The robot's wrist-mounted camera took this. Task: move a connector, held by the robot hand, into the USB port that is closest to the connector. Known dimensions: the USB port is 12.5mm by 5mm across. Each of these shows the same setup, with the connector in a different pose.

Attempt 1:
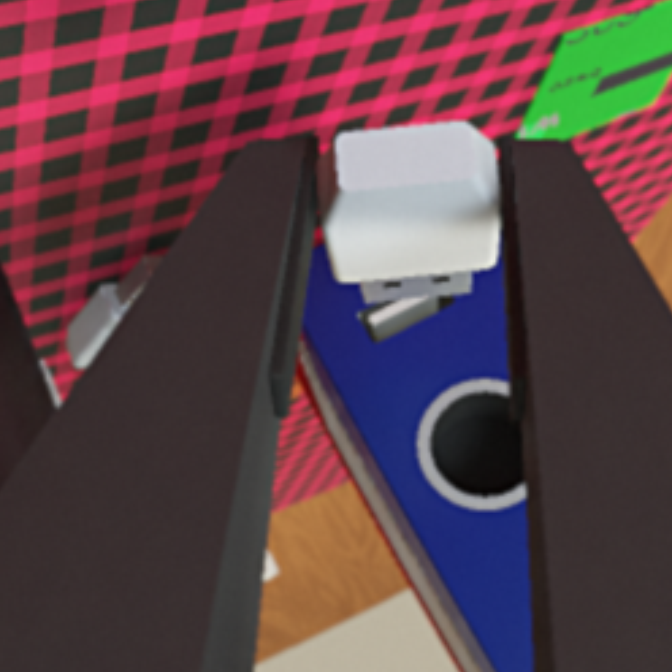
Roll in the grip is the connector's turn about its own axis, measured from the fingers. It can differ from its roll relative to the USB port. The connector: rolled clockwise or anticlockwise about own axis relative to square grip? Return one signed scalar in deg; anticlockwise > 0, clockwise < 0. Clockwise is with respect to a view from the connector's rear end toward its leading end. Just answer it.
+6
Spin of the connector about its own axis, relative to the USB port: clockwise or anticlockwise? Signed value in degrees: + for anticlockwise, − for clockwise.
-23
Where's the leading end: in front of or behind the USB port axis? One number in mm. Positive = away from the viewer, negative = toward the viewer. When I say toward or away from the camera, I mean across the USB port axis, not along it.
-4.9
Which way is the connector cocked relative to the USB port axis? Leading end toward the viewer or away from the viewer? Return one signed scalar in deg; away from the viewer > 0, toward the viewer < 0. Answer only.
+1

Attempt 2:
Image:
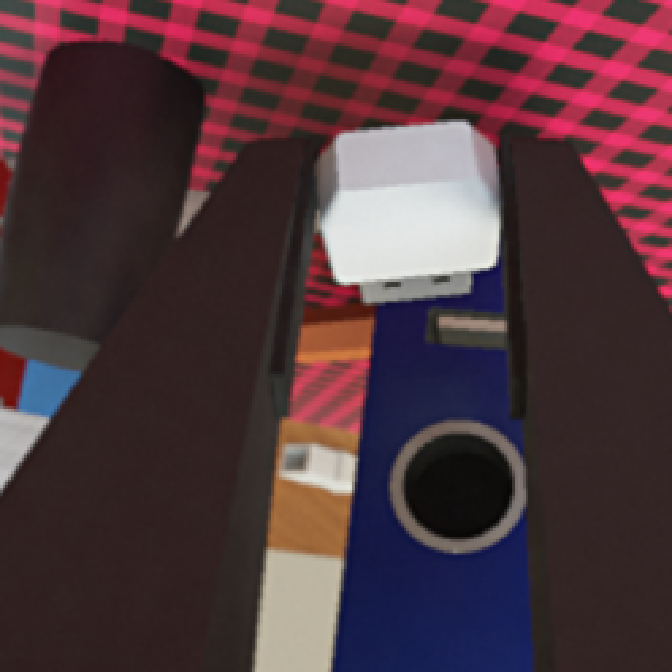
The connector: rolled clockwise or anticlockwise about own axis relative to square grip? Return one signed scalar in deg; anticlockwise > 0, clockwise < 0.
+7
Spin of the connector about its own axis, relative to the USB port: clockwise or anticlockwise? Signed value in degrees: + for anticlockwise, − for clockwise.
+12
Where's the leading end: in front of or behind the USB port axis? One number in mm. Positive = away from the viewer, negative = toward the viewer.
-0.8
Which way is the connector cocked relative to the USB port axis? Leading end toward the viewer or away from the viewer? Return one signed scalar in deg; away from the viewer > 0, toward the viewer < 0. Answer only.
+1
